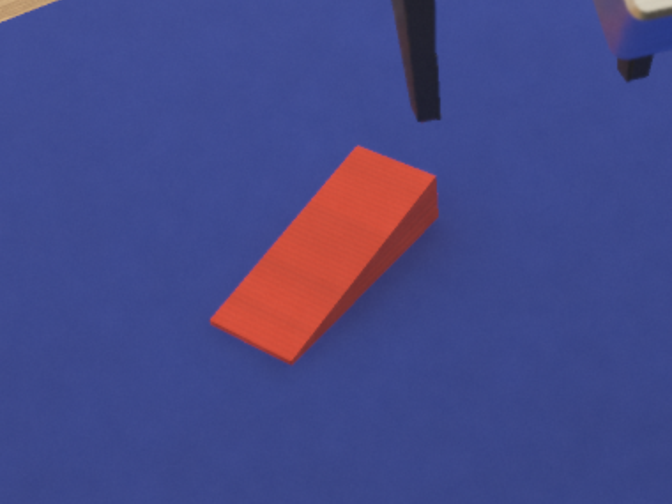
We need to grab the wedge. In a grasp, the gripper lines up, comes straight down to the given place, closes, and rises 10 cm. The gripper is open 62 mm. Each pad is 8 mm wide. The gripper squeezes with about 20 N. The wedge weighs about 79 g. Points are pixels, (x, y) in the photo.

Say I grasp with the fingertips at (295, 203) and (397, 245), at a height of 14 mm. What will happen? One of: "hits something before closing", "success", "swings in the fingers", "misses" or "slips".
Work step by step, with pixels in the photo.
Way in: clear.
The fingers overlap it by 6 mm from their tips.
Width at the pads: 48 mm
Once gripped, the pads press on it head-on.
Weight: about 79 g
Center of mass: (347, 235), 3 mm horizontally from the middle of where it's gripped
The pads can hold that.
Answer: success
